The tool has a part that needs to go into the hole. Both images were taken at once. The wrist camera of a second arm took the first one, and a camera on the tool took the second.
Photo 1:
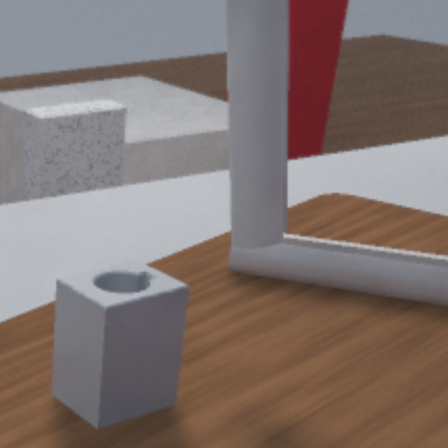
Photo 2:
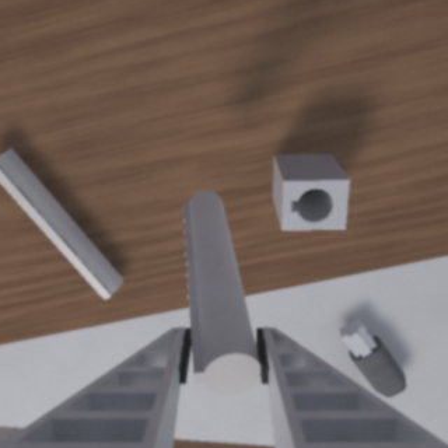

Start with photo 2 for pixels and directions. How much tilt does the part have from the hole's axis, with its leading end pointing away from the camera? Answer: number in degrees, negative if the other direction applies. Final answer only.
-6.6
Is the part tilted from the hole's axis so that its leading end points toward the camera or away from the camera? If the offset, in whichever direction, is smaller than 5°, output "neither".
toward
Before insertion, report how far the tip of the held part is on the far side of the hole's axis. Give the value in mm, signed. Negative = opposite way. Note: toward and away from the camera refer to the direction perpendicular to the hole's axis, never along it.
-9.8
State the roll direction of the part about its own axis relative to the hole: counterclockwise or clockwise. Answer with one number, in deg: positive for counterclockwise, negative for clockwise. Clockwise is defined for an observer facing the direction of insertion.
-1.2
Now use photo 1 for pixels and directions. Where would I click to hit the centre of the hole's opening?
(121, 281)
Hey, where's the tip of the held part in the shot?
(257, 239)
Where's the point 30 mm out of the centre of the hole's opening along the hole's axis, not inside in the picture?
(131, 161)
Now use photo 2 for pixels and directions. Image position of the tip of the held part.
(205, 206)
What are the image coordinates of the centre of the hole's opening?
(315, 205)
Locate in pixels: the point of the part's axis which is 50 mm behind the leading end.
(219, 292)
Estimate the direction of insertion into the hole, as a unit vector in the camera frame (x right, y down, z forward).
[0.00, -0.37, 0.93]
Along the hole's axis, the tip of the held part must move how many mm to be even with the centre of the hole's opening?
3.4 mm
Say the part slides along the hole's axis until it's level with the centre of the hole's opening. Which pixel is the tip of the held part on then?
(206, 202)
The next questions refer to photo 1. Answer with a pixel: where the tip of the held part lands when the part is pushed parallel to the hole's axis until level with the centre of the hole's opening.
(255, 251)
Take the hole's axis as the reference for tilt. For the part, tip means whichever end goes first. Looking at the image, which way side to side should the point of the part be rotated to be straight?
Left
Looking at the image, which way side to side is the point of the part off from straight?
Right
